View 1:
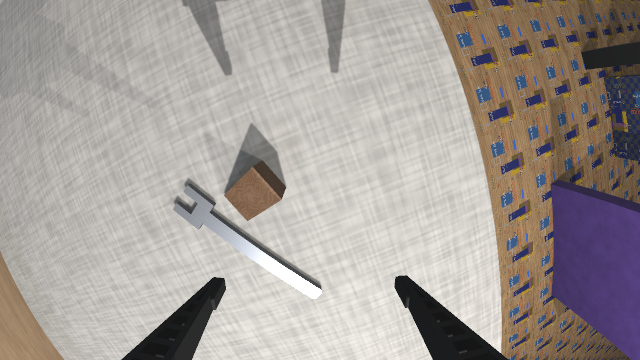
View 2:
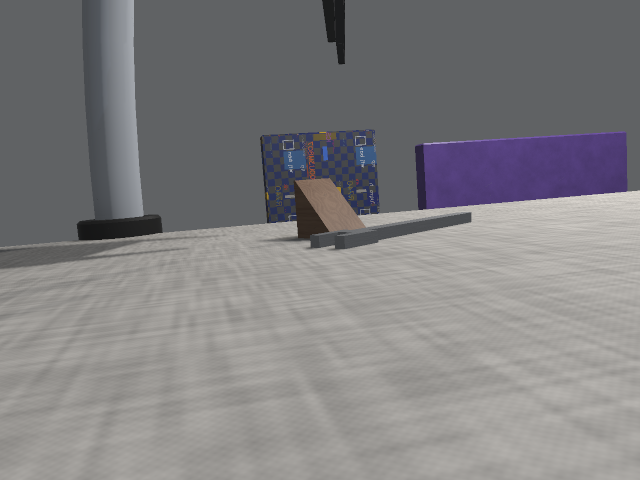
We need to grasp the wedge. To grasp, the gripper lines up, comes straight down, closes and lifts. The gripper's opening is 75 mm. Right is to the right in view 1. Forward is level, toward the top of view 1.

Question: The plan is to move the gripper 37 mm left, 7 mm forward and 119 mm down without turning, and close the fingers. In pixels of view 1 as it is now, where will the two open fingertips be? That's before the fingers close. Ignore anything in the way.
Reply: [220, 200] and [309, 200]

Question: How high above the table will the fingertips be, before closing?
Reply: 29 mm

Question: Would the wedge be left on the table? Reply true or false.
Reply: true
